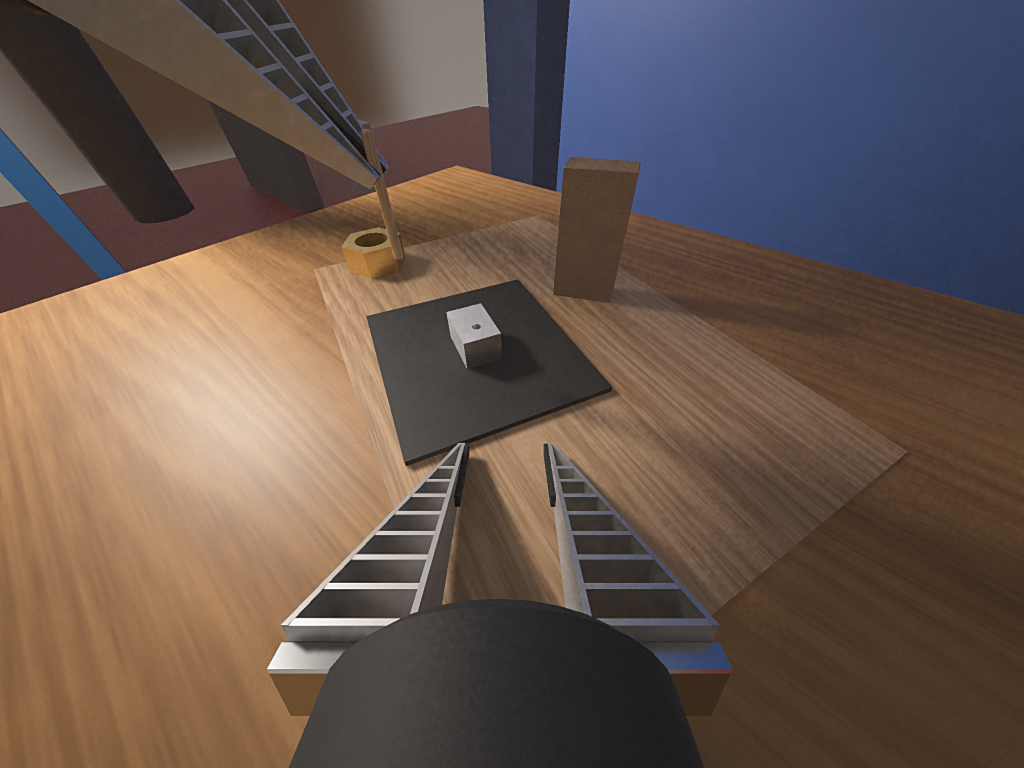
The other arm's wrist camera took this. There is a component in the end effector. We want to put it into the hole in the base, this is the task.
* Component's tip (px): (399, 258)
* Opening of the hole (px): (476, 326)
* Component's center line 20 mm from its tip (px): (387, 214)
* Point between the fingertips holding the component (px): (379, 177)
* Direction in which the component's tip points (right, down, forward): [0.00, 0.66, 0.75]
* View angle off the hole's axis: 53°
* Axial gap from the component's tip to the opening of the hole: 38.2 mm
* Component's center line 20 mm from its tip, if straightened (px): (387, 213)
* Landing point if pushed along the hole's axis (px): (416, 324)
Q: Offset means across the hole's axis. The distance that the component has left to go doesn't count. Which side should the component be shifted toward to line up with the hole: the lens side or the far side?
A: the lens side
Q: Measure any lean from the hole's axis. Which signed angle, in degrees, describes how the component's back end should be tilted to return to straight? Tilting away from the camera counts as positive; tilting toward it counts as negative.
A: +3°
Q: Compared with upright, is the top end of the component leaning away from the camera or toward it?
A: toward
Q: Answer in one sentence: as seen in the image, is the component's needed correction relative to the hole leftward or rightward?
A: Its needed correction is rightward.
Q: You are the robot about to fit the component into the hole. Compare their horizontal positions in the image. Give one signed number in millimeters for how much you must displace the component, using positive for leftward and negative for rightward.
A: -31.3 mm
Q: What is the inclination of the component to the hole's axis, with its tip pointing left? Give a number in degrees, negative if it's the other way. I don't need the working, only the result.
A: 0
